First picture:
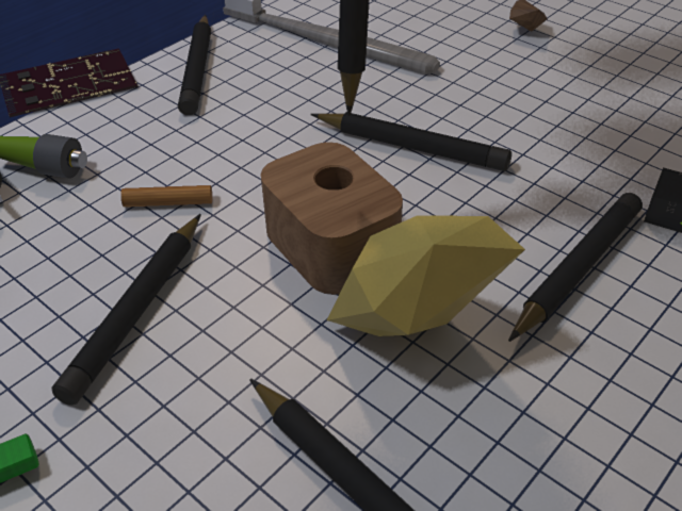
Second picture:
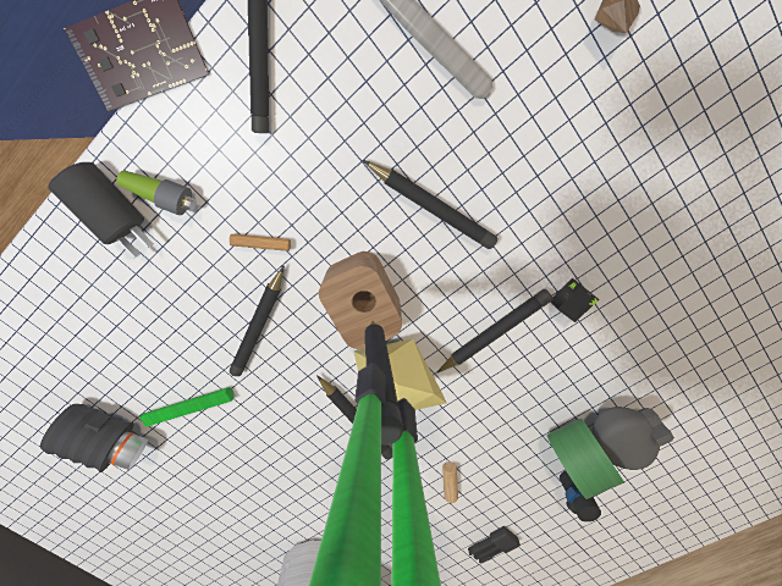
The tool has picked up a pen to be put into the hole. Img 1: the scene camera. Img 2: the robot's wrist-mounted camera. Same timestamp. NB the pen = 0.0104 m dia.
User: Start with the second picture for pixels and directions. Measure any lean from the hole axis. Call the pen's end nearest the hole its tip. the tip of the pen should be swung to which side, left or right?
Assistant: right

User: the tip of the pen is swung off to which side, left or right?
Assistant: left

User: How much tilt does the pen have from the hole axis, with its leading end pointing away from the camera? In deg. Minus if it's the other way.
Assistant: 9.8

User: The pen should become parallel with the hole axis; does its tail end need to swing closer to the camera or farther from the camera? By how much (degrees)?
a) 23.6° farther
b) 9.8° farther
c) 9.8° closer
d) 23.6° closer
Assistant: b

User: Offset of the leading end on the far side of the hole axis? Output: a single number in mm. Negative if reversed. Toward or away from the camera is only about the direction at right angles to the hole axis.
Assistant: -1.8

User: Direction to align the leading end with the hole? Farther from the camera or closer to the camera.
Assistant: farther

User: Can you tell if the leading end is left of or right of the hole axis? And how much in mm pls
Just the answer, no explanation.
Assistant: right, 6.4 mm
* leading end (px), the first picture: (349, 115)
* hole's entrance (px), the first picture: (333, 177)
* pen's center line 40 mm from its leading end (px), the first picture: (354, 10)
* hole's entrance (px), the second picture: (364, 302)
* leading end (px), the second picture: (372, 321)
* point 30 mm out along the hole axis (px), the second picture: (361, 324)
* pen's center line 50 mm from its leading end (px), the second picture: (377, 358)
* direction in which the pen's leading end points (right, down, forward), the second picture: [-0.06, -0.23, 0.97]
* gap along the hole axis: 28.0 mm
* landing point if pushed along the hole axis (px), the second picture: (374, 300)
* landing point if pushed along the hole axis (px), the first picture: (349, 174)
